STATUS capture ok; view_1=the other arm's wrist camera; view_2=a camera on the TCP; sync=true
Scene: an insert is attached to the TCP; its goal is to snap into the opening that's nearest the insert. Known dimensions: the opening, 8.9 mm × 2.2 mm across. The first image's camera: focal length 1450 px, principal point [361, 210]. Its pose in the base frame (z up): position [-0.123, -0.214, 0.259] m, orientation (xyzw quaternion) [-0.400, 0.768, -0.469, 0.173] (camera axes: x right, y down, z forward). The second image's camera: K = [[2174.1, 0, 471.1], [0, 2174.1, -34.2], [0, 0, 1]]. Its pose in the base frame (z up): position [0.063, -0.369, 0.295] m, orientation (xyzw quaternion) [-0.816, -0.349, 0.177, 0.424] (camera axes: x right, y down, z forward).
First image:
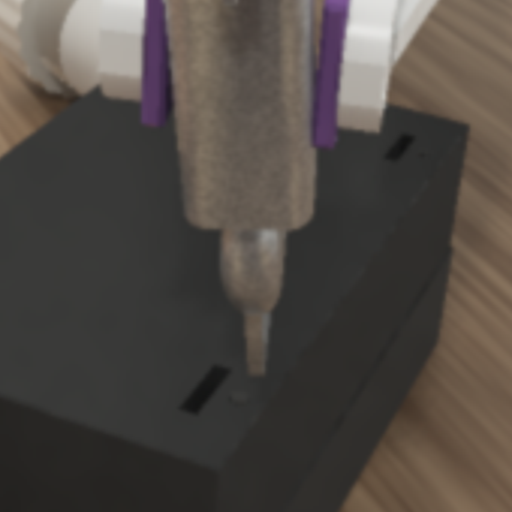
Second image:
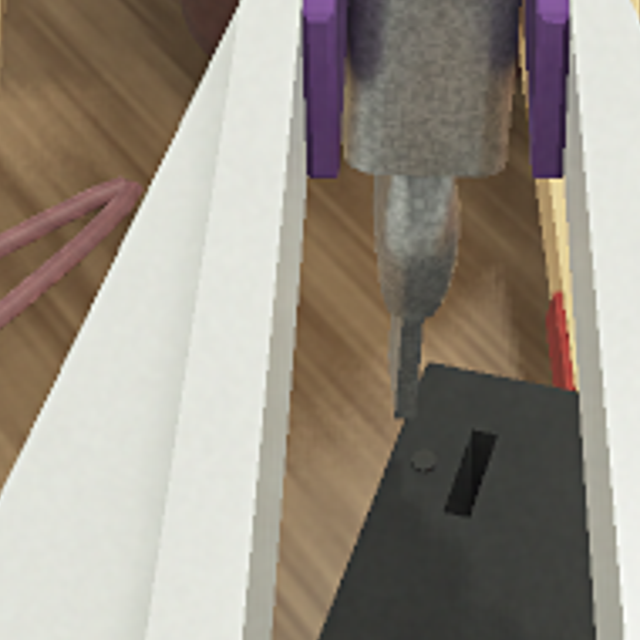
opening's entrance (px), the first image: [205, 388]
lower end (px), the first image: [259, 346]
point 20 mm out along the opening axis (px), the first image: [216, 230]
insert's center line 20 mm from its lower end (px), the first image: [252, 202]
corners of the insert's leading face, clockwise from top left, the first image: [254, 318], [269, 318], [264, 375], [249, 375]
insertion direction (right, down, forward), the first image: [-0.11, 0.86, 0.50]
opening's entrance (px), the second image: [471, 473]
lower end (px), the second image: [401, 388]
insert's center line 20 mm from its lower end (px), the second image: [419, 162]
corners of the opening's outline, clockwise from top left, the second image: [472, 429], [498, 435], [469, 518], [442, 512]
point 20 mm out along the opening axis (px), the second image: [472, 289]
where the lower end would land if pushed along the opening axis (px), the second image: [402, 457]
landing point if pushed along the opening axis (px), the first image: [254, 405]
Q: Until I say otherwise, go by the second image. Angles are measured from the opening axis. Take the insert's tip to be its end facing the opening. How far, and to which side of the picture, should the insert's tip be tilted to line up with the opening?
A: 4.4° to the right
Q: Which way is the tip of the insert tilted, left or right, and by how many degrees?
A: Left, 4.4 degrees
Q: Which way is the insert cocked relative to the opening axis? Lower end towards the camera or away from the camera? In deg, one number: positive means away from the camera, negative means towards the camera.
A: -12.2
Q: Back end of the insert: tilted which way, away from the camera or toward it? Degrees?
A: Away from the camera, 12.2°
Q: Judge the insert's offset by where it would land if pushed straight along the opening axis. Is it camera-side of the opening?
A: No.
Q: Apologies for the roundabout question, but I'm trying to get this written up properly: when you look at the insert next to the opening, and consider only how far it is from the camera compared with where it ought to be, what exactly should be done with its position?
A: Move it closer to the camera
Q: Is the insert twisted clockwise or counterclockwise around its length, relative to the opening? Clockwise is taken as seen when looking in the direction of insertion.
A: counterclockwise
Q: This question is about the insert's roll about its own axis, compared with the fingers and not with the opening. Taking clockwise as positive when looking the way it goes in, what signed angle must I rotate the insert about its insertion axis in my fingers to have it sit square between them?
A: 4.7°
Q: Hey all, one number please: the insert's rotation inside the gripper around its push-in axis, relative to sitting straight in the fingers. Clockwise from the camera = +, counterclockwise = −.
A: -4.7°
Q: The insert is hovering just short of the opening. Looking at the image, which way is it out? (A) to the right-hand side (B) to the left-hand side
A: B
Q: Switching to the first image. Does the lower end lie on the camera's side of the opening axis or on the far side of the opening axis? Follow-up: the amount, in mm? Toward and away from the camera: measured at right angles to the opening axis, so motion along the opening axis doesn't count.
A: 2.3 mm to the camera's side
